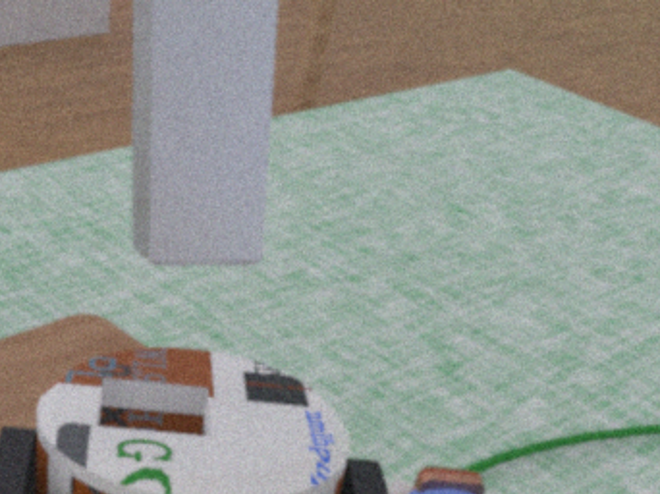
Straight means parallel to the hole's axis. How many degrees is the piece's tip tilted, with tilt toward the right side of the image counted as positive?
5°

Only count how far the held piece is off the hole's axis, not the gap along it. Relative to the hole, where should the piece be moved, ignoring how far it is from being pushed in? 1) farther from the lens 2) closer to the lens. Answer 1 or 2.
1

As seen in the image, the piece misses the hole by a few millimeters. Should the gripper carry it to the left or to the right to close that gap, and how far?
To the left, 3.1 mm

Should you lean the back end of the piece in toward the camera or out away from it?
toward

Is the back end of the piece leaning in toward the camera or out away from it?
away
